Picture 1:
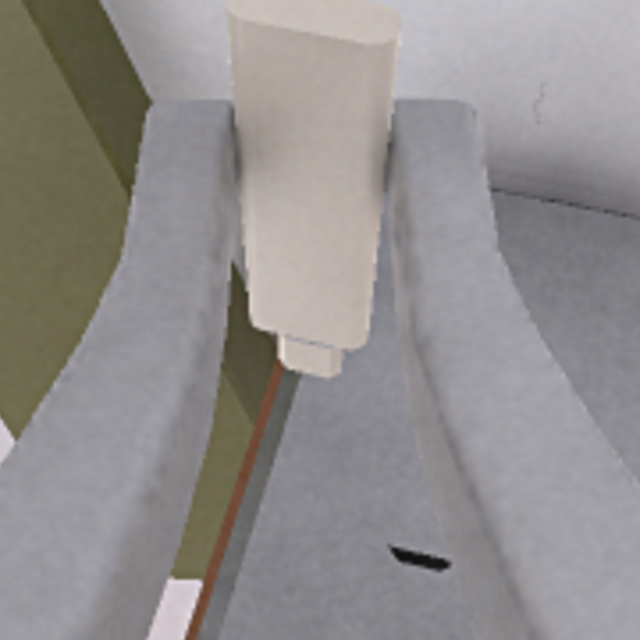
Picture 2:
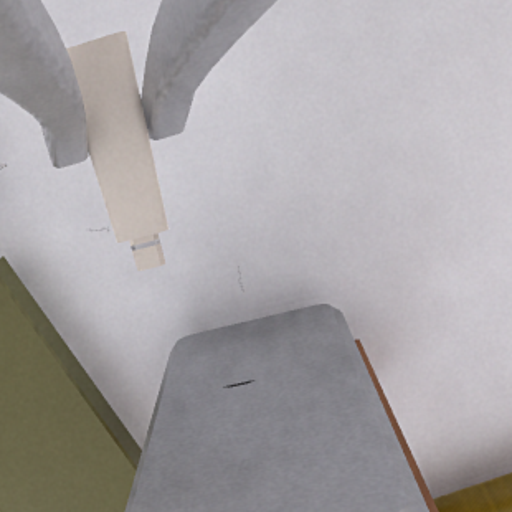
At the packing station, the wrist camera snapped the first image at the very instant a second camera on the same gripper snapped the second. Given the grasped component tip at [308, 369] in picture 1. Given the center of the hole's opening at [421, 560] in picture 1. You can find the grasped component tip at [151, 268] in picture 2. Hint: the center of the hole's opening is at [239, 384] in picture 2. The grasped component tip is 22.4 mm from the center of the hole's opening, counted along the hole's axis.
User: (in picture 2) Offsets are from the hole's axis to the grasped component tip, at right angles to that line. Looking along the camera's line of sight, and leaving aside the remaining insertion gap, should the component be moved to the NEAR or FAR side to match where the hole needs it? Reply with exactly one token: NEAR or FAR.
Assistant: NEAR
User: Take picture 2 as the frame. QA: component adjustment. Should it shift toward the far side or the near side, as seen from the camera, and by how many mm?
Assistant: Near side, 1.2 mm
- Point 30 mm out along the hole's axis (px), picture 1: [435, 332]
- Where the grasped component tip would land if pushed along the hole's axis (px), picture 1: [311, 533]
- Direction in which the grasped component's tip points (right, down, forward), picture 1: [-0.02, 0.80, 0.60]
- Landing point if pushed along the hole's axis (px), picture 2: [186, 395]
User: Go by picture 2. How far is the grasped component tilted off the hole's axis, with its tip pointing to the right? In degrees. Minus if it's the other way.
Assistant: -1
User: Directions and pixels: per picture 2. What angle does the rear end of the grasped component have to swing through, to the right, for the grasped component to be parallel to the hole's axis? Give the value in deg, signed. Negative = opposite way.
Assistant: -1
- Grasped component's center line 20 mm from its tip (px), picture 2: [117, 141]
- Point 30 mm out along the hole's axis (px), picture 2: [194, 206]
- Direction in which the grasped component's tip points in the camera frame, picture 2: [0.26, 0.93, 0.27]
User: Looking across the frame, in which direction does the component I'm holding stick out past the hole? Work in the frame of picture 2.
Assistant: To the left.
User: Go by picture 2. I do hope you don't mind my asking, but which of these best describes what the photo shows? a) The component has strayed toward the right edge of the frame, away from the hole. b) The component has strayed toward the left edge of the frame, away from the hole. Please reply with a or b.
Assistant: b
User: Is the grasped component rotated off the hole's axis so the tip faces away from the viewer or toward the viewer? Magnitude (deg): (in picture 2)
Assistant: Toward, 3°
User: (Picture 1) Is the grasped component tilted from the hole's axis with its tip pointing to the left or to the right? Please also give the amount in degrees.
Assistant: Left, 1°
